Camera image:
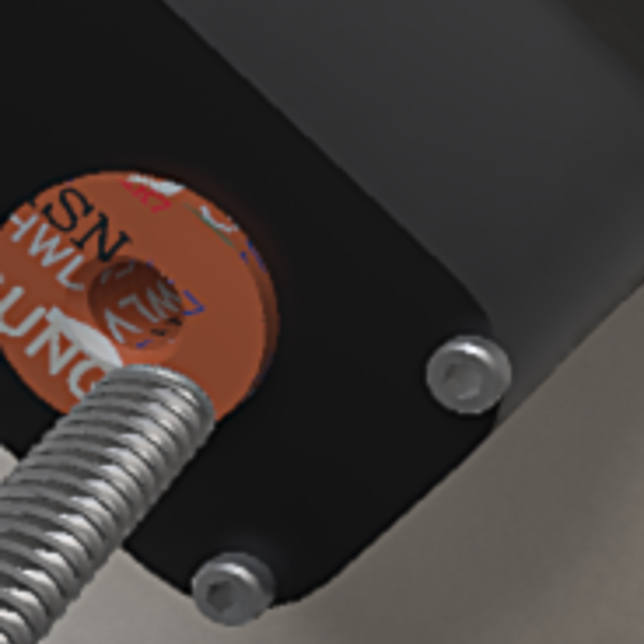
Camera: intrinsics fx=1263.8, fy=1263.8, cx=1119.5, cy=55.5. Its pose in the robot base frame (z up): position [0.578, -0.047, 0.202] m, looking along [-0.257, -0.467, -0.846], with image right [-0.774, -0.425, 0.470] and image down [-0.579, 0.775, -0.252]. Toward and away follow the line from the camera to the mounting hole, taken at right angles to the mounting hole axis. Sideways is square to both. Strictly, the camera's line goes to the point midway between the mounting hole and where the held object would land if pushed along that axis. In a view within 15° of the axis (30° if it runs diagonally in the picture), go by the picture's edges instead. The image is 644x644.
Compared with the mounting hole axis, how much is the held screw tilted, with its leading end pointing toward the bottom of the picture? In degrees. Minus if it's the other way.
-16

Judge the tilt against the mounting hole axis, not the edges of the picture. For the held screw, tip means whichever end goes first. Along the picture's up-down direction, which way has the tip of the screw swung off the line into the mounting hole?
Upward

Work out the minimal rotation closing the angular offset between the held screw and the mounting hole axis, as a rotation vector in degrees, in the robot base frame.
[11, 8, -9]

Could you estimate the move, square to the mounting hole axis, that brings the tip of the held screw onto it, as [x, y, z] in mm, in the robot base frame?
[13.1, 9.1, -9.8]

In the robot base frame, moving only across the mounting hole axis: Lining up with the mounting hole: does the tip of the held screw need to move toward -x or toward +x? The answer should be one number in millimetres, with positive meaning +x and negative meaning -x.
13

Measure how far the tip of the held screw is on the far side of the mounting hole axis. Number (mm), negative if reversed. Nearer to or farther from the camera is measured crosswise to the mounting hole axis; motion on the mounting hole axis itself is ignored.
-17

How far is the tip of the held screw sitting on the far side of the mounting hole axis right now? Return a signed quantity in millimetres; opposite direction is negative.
-17
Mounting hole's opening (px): (125, 311)
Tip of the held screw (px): (159, 402)
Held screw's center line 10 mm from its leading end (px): (60, 515)
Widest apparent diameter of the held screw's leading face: 120 px
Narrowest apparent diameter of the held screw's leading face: 72 px
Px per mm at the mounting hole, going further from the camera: 10.3
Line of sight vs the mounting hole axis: 44 degrees
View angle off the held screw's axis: 54 degrees
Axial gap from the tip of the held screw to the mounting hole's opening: 20 mm
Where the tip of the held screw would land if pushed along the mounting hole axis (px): (334, 290)
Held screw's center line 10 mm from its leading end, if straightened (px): (40, 479)
